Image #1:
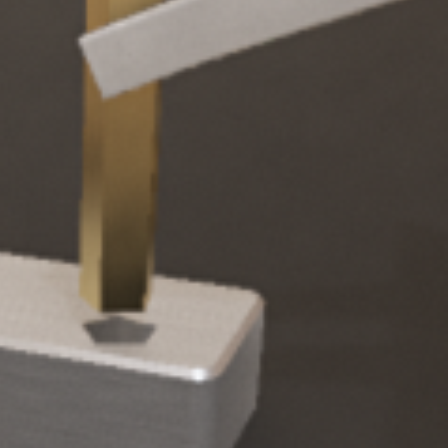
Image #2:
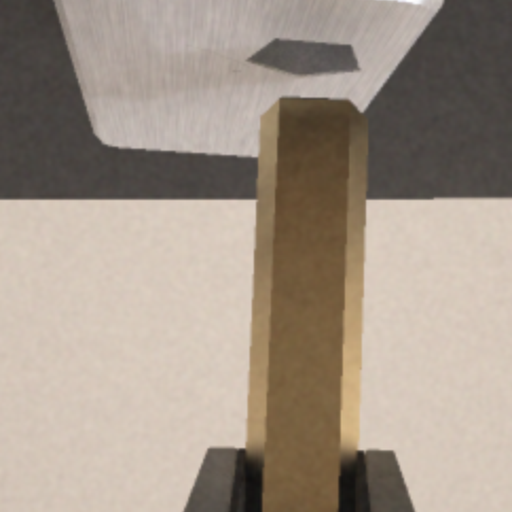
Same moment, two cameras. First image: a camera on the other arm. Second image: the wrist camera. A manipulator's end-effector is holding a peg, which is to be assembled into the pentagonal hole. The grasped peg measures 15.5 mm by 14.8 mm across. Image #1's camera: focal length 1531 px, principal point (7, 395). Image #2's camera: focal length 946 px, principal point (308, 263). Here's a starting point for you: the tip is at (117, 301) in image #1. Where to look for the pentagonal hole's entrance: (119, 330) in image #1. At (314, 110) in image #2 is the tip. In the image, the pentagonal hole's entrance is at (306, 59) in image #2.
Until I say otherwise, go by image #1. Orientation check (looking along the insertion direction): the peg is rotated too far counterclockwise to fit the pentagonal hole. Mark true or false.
True
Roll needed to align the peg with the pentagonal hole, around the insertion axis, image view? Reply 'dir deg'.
cw 8
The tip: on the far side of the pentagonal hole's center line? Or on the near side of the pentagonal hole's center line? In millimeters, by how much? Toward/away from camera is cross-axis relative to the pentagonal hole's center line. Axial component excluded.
1.4 mm to the near side
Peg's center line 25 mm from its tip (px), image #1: (121, 187)
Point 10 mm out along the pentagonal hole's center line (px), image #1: (121, 286)
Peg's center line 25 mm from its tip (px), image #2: (308, 288)
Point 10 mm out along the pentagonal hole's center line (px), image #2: (303, 128)
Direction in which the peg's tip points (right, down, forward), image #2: [0.04, -0.99, 0.12]
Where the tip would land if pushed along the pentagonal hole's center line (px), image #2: (316, 61)
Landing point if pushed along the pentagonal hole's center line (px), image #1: (116, 332)
